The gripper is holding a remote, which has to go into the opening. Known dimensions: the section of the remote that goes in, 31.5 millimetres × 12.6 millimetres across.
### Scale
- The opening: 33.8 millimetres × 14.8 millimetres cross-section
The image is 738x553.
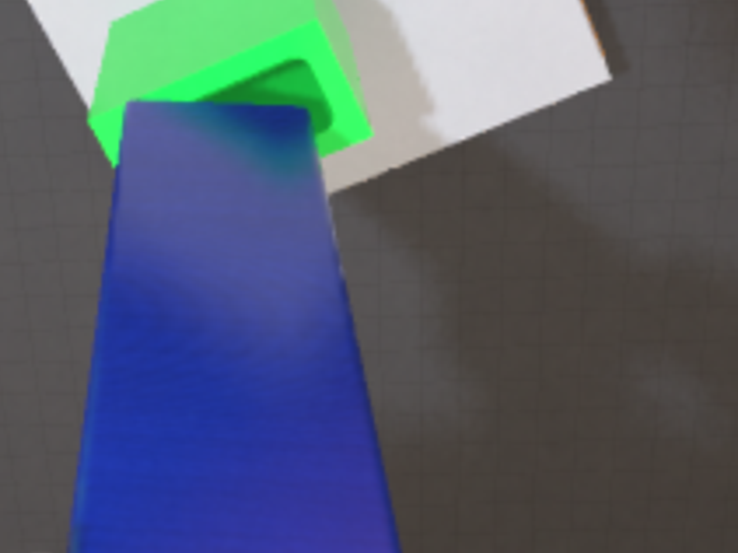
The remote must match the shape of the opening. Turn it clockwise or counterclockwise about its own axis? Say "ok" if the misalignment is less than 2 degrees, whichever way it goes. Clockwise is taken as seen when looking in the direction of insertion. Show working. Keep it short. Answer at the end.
Across its leading end, its midline runs from [122, 132] to [308, 140]
Matched to the opening, that would run from [132, 172] to [301, 98]
So it's rolled about 29° clockwise
Answer: counterclockwise
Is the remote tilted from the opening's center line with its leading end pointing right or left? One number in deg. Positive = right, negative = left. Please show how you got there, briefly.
Leading end at [215, 136]
50 mm back along its center line: [221, 292]
If it were straight, that would be at [213, 296]
The difference has a component of 8.2 px right
At about 7.5 px/mm, that's 8.2 / 7.5 = 1.1 mm
Its rear end leans asin(1.1 / 50) = 1° that way, so its leading end points left
Answer: -1
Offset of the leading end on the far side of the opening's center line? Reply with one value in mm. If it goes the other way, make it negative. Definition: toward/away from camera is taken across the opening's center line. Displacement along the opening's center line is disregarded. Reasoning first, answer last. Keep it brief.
Leading end at [215, 136], opening at [230, 128]
Gap along the axis ≈ 0.5 mm
Pushed straight in, it lands at [215, 135]
Its miss has a component of 6.9 px farther from the camera
Scale that way ≈ 5.35 px/mm
Offset = 6.9 / 5.35 = 1.3 mm
Answer: 1.3
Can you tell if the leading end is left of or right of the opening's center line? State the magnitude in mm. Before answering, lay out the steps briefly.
Leading end at [215, 136], opening at [230, 128]
Gap along the axis ≈ 0.5 mm
Pushed straight in, it lands at [215, 135]
Its miss has a component of 14.4 px left
Scale that way ≈ 5.91 px/mm
Offset = 14.4 / 5.91 = 2.4 mm
Answer: left, 2.4 mm
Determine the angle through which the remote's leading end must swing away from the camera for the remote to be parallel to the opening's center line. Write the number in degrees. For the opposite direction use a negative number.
-1
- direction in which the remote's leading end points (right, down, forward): [0.04, -0.38, 0.93]
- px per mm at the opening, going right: 5.9
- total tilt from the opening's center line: 1 degree
